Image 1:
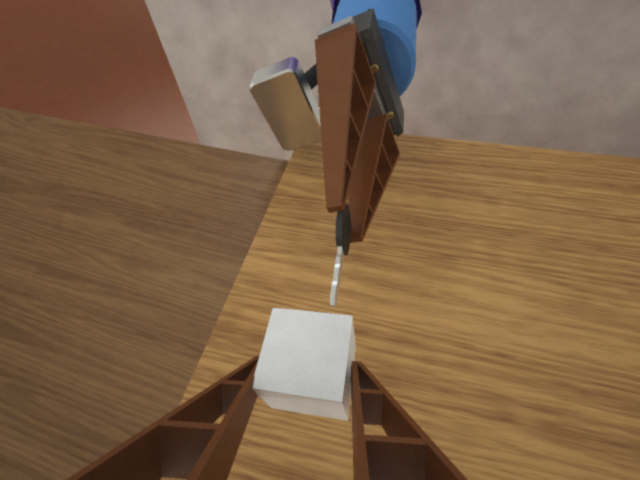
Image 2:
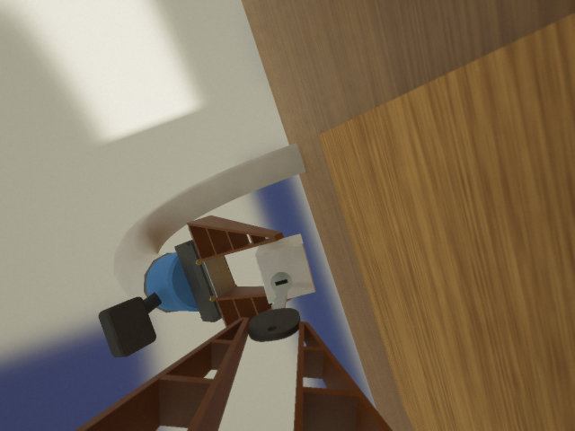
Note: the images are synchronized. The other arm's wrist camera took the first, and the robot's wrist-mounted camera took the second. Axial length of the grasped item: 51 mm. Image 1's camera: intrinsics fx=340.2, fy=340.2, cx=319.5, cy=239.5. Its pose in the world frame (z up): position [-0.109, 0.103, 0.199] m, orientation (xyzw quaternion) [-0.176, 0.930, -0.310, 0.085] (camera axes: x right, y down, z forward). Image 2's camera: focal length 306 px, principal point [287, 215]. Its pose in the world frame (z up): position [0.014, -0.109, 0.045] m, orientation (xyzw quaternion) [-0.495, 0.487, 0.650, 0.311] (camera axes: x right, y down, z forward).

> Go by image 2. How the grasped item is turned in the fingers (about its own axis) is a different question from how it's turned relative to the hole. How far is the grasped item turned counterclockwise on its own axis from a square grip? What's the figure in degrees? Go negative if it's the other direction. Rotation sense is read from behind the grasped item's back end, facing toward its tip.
13

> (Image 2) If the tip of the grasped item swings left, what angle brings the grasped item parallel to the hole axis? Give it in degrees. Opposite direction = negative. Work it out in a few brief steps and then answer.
Tip at [281, 289]
50 mm back along its center line: [271, 336]
If it were straight, that would be at [280, 334]
The difference has a component of 8.7 px left
At about 2.39 px/mm, that's 8.7 / 2.39 = 3.6 mm
Its back end leans asin(3.6 / 50) = 4° that way, so its tip points right
=> 4

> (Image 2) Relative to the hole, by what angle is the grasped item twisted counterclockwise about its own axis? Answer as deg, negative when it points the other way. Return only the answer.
-4

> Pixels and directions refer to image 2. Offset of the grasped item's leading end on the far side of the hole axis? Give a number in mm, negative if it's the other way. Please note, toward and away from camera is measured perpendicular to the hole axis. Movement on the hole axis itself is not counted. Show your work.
Image 2: tip at [281, 289], hole at [281, 282]
Image 1: tip at [332, 306], hole at [326, 324]
Let g be the gap along the axis, d the offset away from image 2's camera, and s the offset to the right in image 2
s ≈ 0.3 mm
In image 2 it looks 4.1 mm out along the axis: 0.34 g + 0.94 d = 4.1
In image 1 it looks 7.8 mm out along the axis: 0.92 g + 0.18 d - 0.35 s = 7.8
Solving: g = 8.3 mm, d = 1.3 mm
=> 1.3
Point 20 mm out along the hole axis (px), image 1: [333, 282]
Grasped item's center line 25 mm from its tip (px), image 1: [340, 255]
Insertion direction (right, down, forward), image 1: [-0.17, 0.79, -0.59]
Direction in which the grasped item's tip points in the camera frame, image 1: [-0.16, 0.83, -0.53]
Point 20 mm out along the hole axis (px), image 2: [281, 295]
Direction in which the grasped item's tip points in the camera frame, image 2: [0.07, -0.15, 0.99]
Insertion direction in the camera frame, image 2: [-0.01, -0.13, 0.99]
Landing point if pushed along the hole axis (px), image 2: [281, 284]
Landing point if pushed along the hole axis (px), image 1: [329, 324]
